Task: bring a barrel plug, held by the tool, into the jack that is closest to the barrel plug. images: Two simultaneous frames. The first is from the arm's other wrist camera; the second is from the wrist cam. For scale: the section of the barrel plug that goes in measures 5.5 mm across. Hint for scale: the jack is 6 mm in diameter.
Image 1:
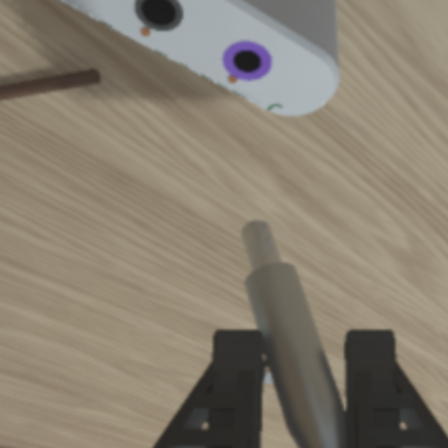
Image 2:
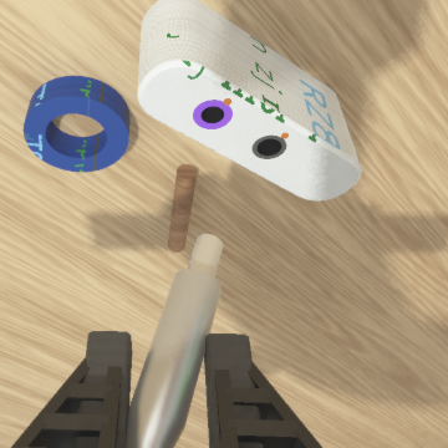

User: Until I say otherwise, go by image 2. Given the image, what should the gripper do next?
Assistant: Swing the barrel plug's back end 17 degrees right and 4 degrees farther from the camera, pivoting on its tip. Shift the barrel plug 2.6 mm right and 2.3 mm farther from the camera. Then push it straight in.
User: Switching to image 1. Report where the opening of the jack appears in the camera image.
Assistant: x=247, y=61
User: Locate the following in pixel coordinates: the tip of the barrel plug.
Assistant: x=254, y=226
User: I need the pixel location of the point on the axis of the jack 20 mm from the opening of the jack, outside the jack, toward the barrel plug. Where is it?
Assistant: x=242, y=132
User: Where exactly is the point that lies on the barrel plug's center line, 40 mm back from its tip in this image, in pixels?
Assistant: x=322, y=440
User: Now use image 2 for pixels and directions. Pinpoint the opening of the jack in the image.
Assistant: x=212, y=114
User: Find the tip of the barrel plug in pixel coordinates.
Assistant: x=210, y=239
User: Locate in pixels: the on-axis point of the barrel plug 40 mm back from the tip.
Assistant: x=150, y=438
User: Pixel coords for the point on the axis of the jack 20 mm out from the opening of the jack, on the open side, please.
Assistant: x=217, y=171
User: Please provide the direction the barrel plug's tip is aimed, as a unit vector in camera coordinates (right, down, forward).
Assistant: [0.34, -0.66, 0.67]
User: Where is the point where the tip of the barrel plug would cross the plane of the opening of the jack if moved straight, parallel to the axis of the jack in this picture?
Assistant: x=201, y=109
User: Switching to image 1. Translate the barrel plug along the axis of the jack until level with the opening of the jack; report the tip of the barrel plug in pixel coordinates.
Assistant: x=261, y=69
